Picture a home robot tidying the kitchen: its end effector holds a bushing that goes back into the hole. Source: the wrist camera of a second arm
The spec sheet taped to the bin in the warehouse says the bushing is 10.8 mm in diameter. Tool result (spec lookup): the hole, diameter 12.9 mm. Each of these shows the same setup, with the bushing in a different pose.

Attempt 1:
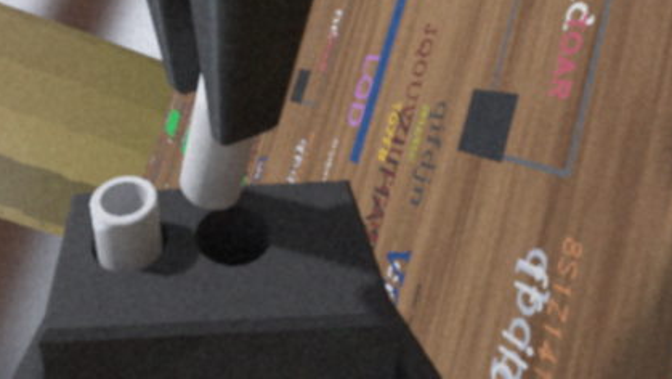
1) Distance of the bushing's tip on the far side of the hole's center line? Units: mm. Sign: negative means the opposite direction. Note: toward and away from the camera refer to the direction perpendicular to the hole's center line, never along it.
6.8
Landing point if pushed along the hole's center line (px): [211, 205]
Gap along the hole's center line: 5.0 mm

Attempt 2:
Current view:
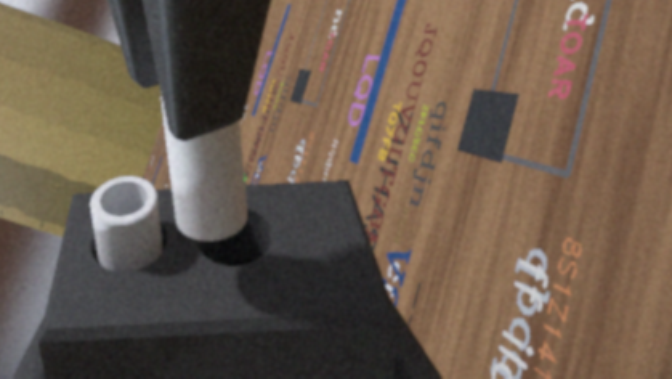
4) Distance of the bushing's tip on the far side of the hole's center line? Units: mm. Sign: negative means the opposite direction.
-7.0
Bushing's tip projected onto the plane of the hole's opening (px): [214, 270]
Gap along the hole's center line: 11.2 mm

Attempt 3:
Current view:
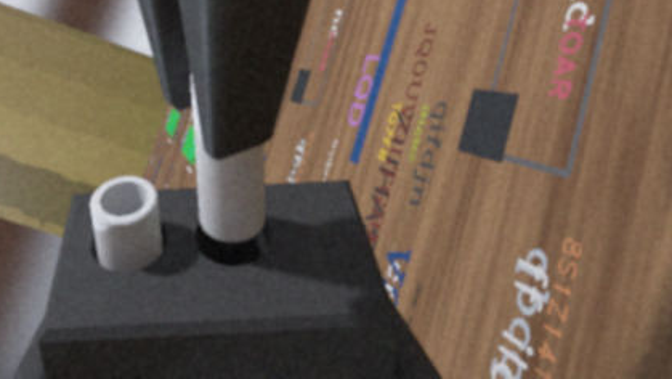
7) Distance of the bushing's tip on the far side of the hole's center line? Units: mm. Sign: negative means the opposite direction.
0.0
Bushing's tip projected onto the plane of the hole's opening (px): [233, 234]
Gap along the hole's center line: 4.0 mm

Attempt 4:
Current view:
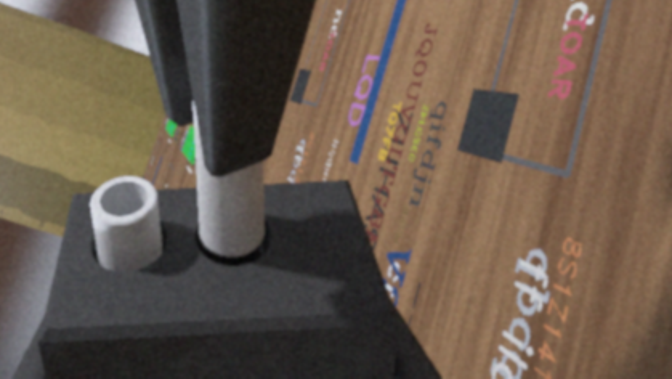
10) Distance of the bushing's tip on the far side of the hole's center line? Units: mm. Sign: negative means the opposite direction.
0.4
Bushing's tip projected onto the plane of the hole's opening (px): [231, 232]
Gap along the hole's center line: 0.6 mm

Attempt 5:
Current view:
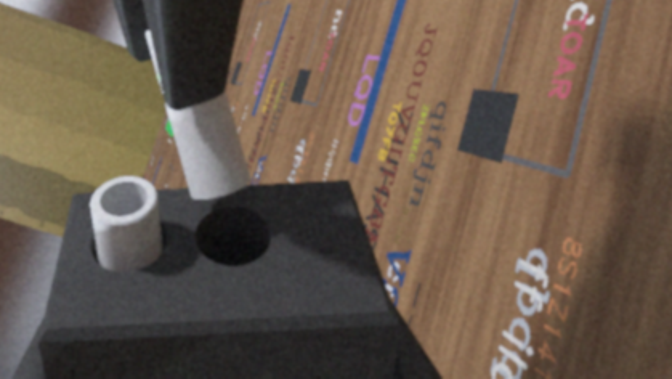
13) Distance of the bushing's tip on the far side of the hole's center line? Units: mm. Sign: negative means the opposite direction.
5.2
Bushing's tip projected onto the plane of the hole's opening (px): [222, 211]
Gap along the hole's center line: 5.5 mm

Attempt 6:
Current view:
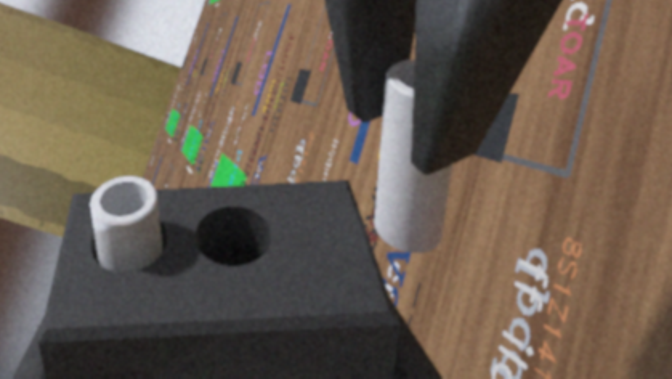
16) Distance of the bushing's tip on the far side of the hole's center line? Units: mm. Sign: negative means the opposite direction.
6.2
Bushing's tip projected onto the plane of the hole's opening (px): [408, 227]
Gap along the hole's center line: 0.2 mm

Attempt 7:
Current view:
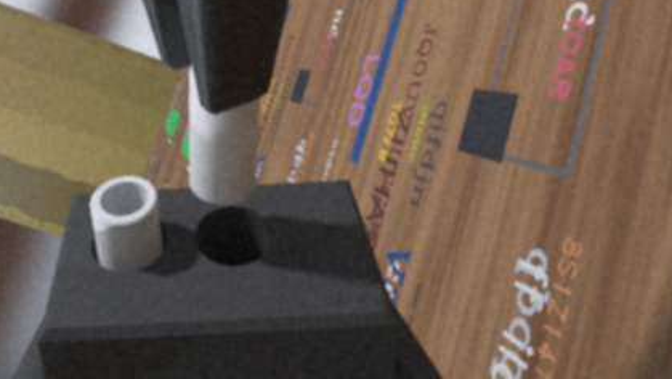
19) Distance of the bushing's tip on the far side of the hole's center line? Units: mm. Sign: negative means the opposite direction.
1.0
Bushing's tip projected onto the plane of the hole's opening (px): [224, 230]
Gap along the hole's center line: 10.5 mm

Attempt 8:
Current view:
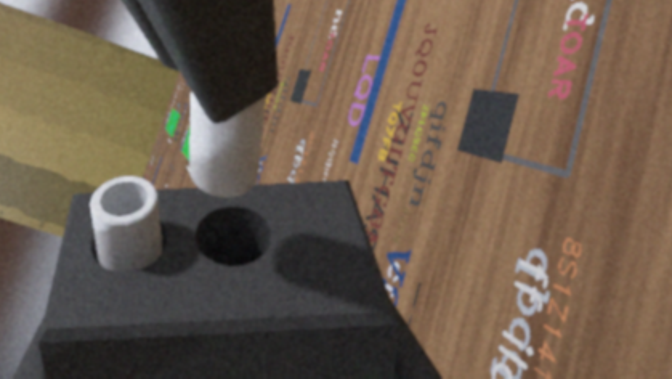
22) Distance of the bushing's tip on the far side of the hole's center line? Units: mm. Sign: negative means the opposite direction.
-1.6
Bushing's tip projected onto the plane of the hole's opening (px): [227, 242]
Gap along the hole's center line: 15.3 mm
